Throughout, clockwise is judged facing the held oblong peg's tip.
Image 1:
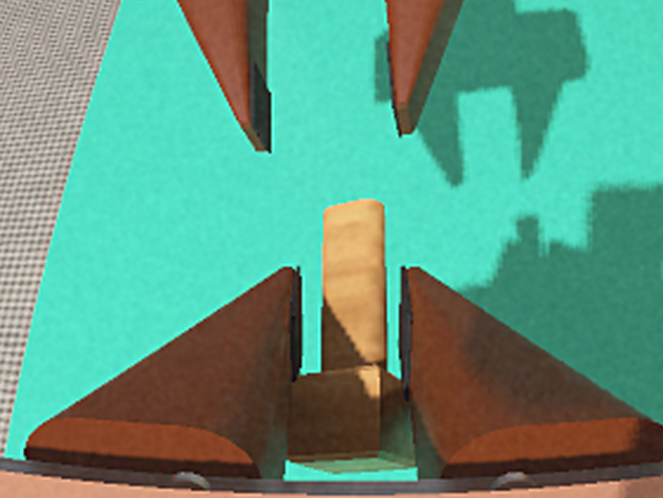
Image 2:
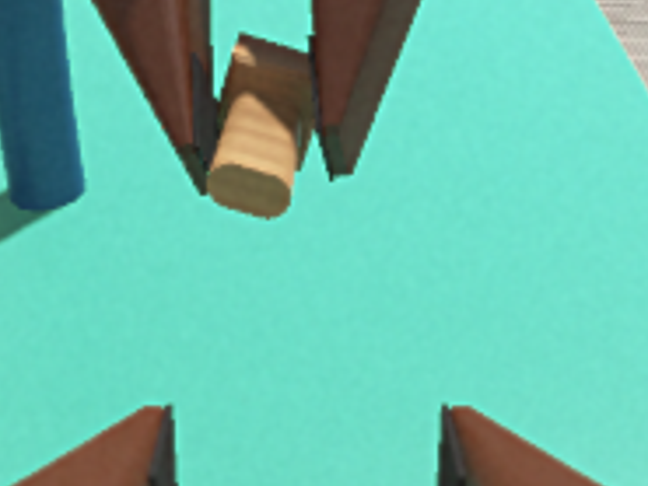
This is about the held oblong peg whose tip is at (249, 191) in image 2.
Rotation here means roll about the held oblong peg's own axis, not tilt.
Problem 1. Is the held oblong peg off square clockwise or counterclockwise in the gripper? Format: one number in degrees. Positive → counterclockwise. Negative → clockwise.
-26

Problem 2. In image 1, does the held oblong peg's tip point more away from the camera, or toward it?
away
